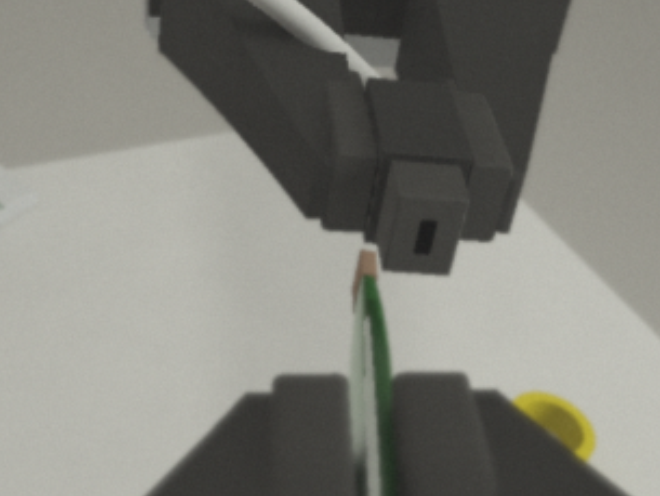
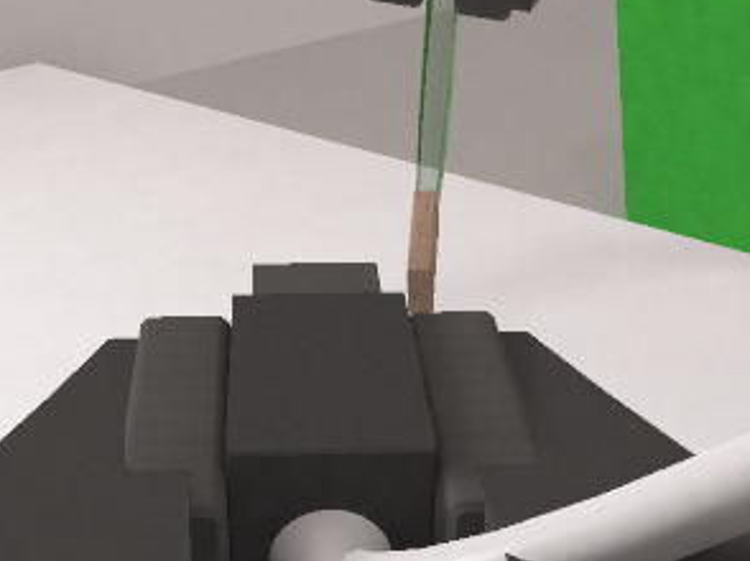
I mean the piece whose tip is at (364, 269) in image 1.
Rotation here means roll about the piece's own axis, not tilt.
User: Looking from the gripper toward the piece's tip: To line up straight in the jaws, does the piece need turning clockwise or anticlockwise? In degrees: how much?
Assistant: anticlockwise, 12 degrees
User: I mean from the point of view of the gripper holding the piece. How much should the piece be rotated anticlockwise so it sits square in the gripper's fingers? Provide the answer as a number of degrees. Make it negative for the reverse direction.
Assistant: +12
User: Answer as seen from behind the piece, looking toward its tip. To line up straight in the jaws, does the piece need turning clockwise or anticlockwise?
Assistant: anticlockwise
